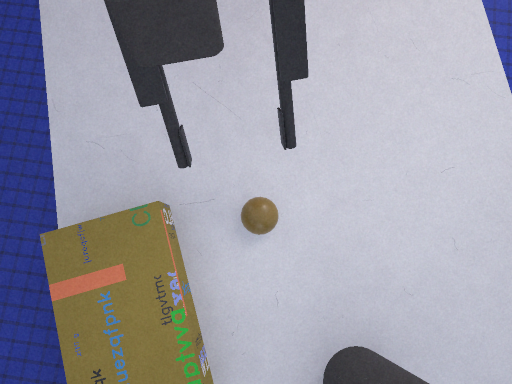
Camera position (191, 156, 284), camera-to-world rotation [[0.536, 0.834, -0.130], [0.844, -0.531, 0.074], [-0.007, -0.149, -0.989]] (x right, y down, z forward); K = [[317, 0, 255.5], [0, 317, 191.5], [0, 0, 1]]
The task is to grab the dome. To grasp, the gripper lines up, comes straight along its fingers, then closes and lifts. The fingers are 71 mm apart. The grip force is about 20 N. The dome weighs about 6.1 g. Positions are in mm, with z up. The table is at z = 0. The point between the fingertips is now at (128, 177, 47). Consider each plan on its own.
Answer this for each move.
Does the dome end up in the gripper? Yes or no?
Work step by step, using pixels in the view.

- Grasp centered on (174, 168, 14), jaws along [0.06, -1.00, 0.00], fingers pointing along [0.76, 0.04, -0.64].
Open fingertips: (225, 240) and (293, 191)
Their height above the table: 14 mm
Way in: clear.
The fingers overlap it by 8 mm from their tips.
They meet a corner or a slope.
That's too steep for friction to hold.
Answer: No

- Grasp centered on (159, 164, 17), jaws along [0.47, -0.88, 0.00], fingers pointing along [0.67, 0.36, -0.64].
Open fingertips: (225, 239) and (266, 167)
Their height above the table: 17 mm
Way in: clear.
Between the pads: nothing. They close 5 mm short of it.
Answer: No
